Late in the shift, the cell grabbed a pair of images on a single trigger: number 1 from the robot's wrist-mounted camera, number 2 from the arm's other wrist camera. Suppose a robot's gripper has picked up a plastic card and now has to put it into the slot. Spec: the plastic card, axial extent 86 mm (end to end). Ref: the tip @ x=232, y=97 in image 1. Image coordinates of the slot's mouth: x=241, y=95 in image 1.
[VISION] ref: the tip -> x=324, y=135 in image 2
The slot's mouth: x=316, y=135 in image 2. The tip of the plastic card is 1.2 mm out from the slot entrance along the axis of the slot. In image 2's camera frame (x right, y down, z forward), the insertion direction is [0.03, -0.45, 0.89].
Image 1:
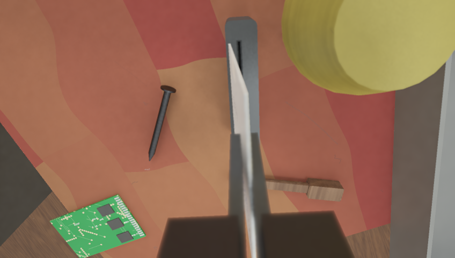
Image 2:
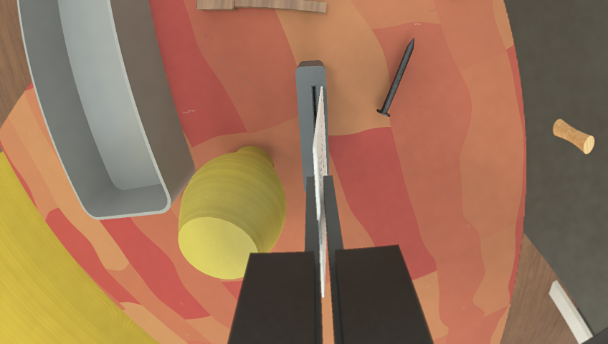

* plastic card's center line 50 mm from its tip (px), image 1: x=240, y=137
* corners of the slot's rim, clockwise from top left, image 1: x=237, y=43, x=240, y=43, x=244, y=140, x=242, y=140
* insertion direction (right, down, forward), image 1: [0.01, -0.39, 0.92]
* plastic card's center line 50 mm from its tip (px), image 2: x=322, y=177
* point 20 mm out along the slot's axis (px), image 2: x=316, y=149
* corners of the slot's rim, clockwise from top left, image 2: x=312, y=88, x=315, y=88, x=319, y=177, x=317, y=177
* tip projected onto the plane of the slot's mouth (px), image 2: x=324, y=134
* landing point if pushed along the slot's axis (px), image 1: x=232, y=96
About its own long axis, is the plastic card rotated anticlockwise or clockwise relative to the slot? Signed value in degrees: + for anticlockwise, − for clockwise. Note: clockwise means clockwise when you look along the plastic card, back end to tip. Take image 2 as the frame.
1
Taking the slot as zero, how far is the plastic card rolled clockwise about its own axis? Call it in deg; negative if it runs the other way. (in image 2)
-1
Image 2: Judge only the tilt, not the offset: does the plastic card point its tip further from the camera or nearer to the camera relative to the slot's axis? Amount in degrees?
0 degrees
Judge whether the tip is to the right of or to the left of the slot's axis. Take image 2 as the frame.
right
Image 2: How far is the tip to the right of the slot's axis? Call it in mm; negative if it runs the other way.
4
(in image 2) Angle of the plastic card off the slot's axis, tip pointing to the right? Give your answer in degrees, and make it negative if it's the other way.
3
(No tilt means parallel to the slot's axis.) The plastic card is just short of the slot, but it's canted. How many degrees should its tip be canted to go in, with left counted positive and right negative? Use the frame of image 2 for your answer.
+3°
